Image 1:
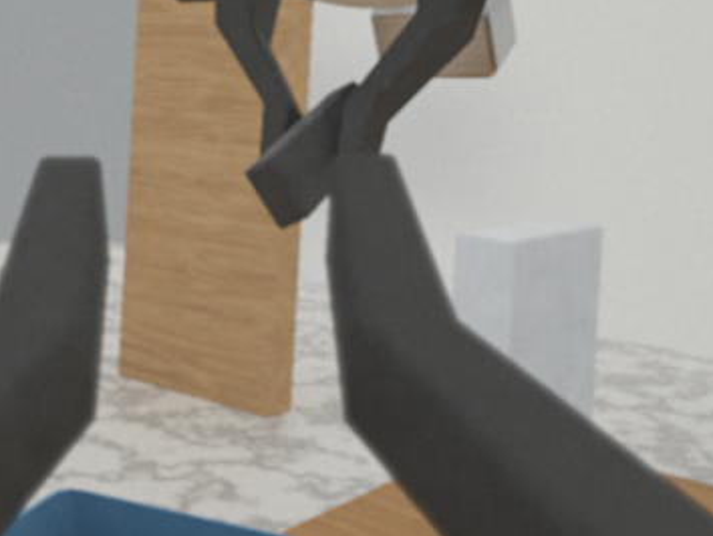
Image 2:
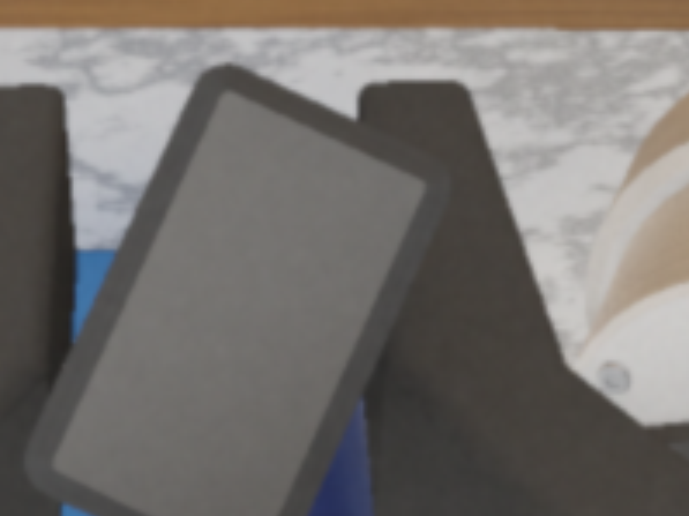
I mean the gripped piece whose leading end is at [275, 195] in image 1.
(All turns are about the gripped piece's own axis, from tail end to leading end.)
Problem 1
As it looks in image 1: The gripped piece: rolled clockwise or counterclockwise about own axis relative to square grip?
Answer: counterclockwise
